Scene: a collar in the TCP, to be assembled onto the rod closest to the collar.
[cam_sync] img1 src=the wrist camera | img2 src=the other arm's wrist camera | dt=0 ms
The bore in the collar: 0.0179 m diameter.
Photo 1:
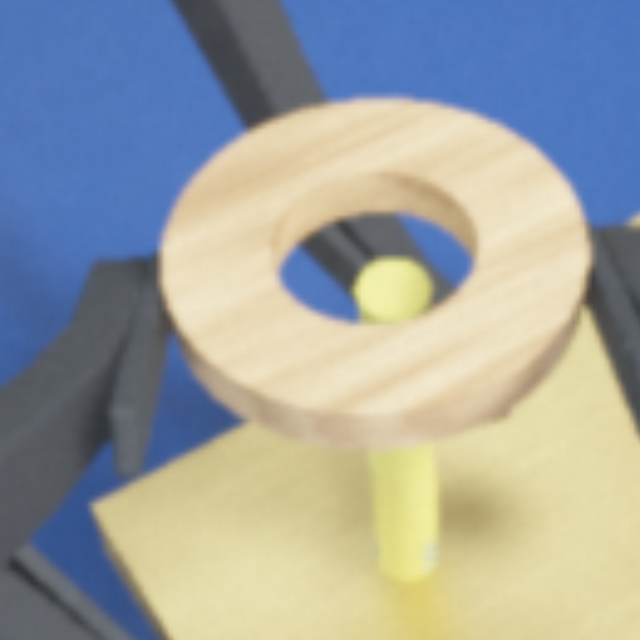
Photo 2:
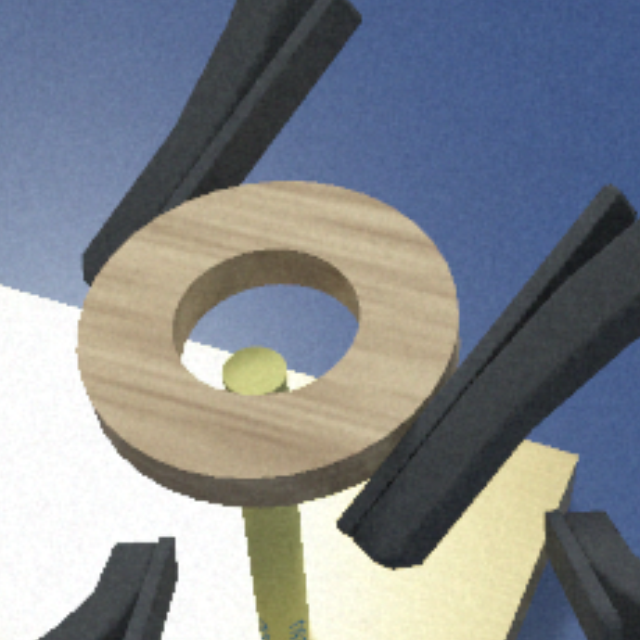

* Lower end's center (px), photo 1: (376, 285)
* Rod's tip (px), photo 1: (393, 289)
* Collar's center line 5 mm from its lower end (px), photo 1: (374, 246)
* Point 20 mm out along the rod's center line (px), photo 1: (386, 141)
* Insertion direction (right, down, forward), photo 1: [0.03, 0.59, 0.81]
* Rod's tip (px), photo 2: (254, 370)
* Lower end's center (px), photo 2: (273, 354)
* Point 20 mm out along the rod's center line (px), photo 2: (236, 216)
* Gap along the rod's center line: 2.7 mm
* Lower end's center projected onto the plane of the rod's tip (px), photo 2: (275, 372)
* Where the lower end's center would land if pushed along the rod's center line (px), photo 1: (377, 303)
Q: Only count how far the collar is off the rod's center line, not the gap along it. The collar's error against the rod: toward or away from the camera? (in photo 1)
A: Toward
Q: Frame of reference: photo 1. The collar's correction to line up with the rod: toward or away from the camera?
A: Away
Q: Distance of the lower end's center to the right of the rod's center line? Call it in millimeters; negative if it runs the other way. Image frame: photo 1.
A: -1.5
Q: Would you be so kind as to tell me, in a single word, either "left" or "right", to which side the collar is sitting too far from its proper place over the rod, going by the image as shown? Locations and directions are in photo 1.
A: left
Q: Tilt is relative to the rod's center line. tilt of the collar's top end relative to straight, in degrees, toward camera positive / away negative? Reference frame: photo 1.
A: -5°
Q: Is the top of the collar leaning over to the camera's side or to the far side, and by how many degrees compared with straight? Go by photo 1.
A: To the far side, 5 degrees.
